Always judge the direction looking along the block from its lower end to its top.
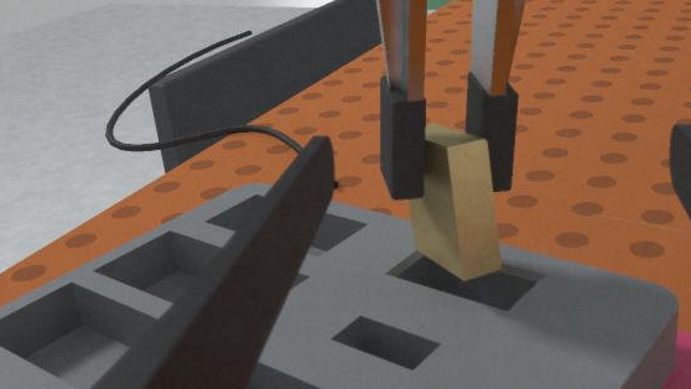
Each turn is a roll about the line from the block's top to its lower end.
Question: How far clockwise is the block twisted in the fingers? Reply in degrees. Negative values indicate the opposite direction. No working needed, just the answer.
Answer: 13
